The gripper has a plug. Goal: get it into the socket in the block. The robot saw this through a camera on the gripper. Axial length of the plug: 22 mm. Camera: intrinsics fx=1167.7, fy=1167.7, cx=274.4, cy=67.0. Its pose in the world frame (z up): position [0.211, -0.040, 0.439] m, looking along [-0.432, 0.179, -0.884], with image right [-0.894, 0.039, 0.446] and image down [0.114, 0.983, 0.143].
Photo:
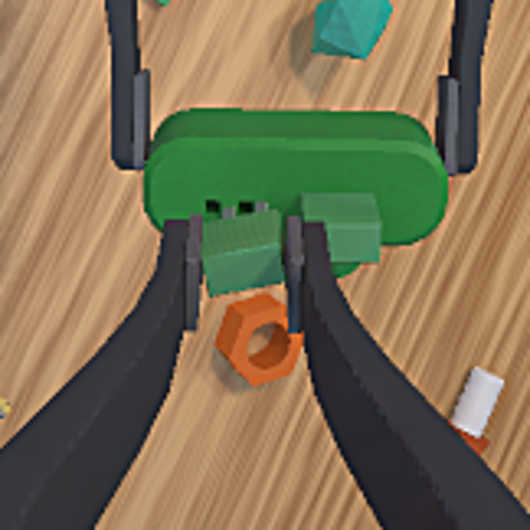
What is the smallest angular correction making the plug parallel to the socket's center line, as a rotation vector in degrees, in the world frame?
[0, 0, 0]
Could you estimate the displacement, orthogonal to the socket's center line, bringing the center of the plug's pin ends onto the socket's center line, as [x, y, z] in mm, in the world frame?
[2.2, 0.0, -1.1]
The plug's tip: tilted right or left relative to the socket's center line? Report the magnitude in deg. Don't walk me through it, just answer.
0°
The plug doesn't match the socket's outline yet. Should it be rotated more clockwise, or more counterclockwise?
It should be rotated more clockwise.
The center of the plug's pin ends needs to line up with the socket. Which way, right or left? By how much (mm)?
Left, 2 mm
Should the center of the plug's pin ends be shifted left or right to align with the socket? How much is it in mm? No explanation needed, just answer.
Left, 2 mm
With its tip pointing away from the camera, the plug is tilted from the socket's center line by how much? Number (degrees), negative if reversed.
0
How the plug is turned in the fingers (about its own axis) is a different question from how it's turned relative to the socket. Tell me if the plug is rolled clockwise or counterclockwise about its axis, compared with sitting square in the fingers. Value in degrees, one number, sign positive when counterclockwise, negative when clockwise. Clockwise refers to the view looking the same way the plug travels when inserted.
13
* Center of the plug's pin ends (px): [245, 208]
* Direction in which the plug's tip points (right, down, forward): [-0.02, -0.27, 0.96]
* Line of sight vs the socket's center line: 22°
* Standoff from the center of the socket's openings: 0 mm
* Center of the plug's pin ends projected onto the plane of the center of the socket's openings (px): [245, 208]
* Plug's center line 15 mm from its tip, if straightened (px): [244, 249]
